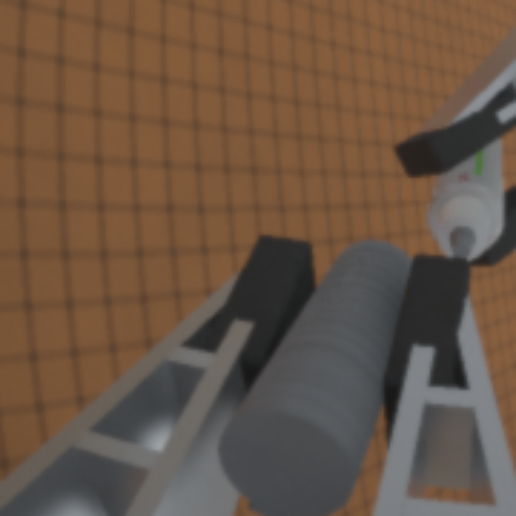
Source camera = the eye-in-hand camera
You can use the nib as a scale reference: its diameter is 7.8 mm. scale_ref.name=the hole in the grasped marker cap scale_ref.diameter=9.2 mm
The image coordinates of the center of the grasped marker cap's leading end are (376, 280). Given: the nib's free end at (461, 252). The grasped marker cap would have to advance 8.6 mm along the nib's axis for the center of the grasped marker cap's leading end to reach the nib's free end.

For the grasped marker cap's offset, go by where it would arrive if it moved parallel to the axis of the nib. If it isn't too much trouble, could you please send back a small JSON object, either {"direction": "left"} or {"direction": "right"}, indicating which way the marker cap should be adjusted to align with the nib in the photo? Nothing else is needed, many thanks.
{"direction": "right"}
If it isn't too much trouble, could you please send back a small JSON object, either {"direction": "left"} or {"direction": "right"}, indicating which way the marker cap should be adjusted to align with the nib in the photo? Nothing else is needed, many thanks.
{"direction": "right"}
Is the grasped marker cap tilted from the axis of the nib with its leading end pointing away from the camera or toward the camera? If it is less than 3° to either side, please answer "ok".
ok
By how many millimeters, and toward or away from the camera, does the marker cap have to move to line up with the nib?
3.5 mm toward the camera.
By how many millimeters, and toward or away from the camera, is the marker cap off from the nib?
3.5 mm away from the camera.
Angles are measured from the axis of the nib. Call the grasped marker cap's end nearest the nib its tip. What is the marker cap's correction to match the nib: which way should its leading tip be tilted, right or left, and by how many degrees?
Left, 2 degrees
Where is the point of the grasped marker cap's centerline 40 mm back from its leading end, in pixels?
(286, 464)
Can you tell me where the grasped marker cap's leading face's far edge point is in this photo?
(367, 318)
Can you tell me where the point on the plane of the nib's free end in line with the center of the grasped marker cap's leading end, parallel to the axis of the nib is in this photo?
(385, 257)
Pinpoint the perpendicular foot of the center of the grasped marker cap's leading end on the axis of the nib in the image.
(458, 275)
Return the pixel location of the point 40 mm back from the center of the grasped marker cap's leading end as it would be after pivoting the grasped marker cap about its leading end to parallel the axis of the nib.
(307, 456)
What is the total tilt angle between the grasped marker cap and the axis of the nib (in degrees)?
3°
